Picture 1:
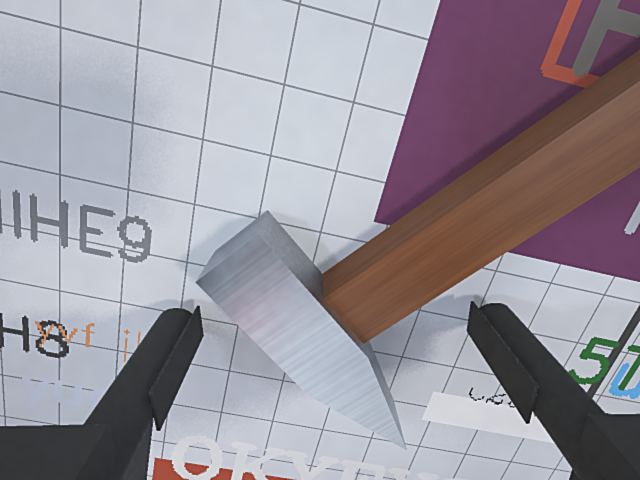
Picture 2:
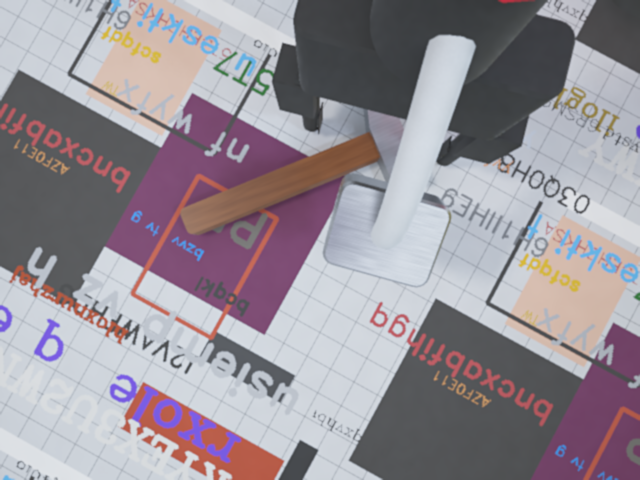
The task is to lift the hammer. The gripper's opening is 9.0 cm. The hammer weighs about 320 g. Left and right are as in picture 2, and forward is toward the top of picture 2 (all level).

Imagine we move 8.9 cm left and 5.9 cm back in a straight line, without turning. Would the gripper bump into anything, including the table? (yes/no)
yes
